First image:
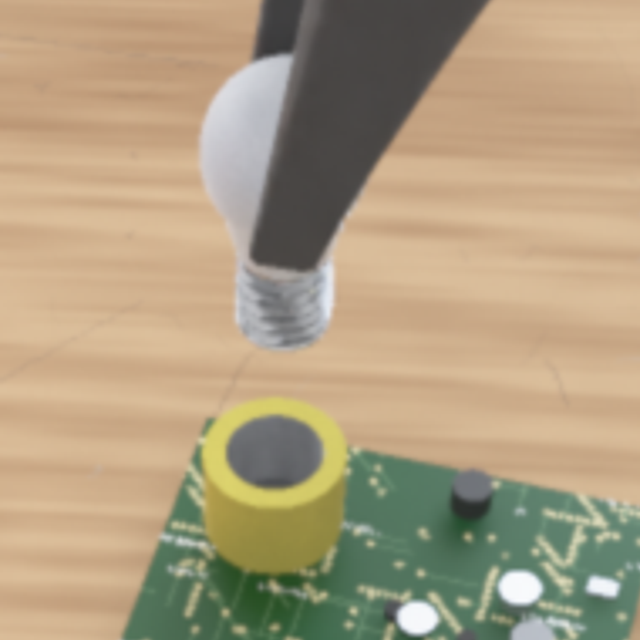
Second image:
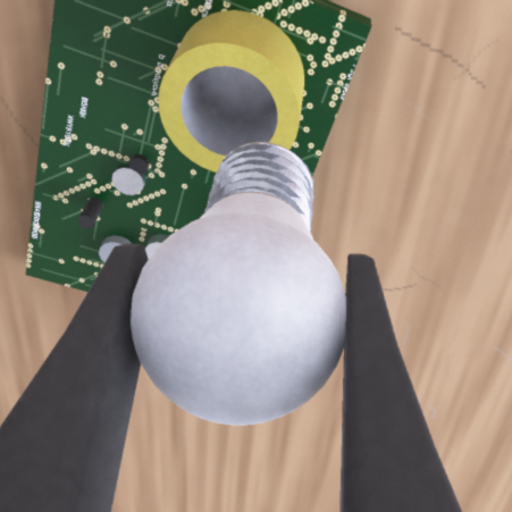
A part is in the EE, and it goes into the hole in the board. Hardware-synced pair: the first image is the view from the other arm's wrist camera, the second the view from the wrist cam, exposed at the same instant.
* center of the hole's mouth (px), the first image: [274, 452]
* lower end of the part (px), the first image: [283, 321]
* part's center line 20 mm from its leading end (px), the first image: [285, 208]
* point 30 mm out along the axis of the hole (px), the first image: [277, 299]
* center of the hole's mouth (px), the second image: [229, 113]
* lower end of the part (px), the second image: [265, 184]
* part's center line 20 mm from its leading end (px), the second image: [250, 269]
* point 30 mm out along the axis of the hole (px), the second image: [198, 215]
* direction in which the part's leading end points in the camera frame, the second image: [-0.03, -0.66, 0.75]
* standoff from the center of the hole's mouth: 19.0 mm
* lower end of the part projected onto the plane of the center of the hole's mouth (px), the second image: [276, 124]
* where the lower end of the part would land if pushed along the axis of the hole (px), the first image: [281, 415]

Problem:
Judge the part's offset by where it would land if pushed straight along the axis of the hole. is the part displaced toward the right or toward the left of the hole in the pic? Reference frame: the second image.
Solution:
toward the right

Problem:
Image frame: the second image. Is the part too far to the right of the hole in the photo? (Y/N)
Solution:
Y

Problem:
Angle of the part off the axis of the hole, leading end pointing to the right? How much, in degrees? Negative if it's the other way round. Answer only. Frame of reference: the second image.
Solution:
-1
